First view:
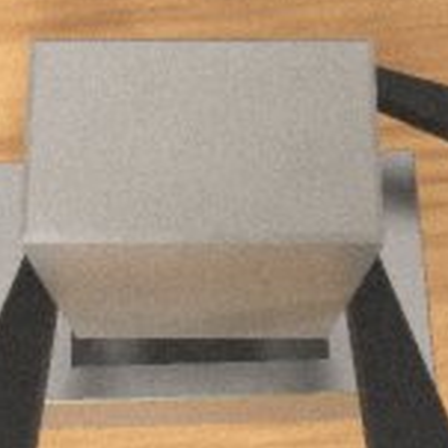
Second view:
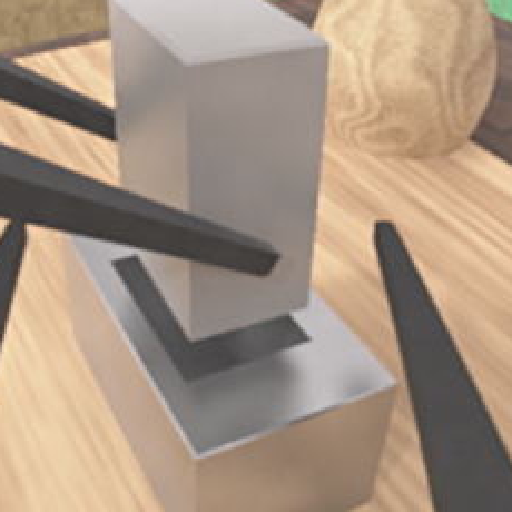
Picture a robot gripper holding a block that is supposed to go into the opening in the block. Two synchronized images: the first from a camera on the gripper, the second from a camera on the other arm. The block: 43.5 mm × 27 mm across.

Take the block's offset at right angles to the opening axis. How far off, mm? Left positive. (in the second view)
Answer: -1.1 mm
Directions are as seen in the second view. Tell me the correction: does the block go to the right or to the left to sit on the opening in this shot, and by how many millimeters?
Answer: To the left, 1.1 millimeters
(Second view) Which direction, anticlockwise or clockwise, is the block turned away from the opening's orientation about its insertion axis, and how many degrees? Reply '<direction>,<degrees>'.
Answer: clockwise,2
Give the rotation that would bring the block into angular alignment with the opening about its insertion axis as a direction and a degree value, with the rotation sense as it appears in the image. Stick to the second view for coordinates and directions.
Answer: anticlockwise 2 deg
